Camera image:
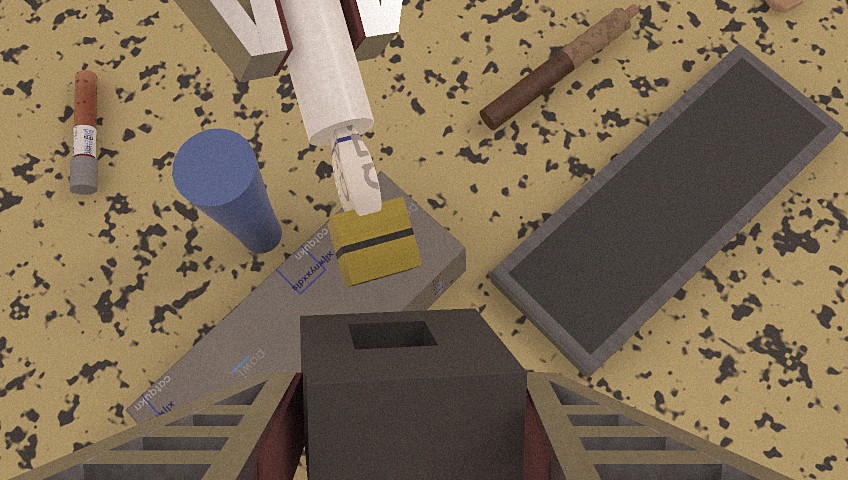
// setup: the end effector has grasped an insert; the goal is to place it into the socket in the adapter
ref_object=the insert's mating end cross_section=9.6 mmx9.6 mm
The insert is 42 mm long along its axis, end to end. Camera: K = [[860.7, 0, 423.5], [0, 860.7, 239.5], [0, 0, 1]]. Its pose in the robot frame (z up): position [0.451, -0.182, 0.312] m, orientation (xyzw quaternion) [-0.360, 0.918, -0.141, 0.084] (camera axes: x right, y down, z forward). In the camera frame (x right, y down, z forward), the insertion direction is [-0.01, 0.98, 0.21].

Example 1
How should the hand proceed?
Tilt the insert's back end 15.7 degrees to the right and 15.4 degrees toward the viewer, pivoting on its tip. Twist it 2.8 degrees clockwise, as seen from its back end. Shift the insert 1.1 mm to the right and 0.9 mm toward the viewer. Then slide it straight in.
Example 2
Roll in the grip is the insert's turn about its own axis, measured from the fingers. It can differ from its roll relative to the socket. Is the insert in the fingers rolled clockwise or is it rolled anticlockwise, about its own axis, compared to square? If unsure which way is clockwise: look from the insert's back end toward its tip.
Clockwise
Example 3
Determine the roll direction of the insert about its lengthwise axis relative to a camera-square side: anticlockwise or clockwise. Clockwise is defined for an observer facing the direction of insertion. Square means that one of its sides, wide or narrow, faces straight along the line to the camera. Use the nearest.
Anticlockwise
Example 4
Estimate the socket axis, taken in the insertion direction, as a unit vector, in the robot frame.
[-0.57, 0.65, -0.51]
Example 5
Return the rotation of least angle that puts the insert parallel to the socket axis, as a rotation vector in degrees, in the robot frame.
[-4, -15, -15]
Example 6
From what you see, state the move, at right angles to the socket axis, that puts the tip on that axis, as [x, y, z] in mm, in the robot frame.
[-1.2, -0.5, 0.7]
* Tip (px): (382, 277)
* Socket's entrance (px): (391, 334)
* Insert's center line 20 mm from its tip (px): (342, 136)
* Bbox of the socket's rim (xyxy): [347, 320, 438, 349]
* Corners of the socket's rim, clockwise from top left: (347, 324), (424, 320), (438, 345), (354, 349)
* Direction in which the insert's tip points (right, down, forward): [0.28, 0.96, -0.05]
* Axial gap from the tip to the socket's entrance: 7.9 mm
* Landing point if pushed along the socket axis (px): (383, 332)
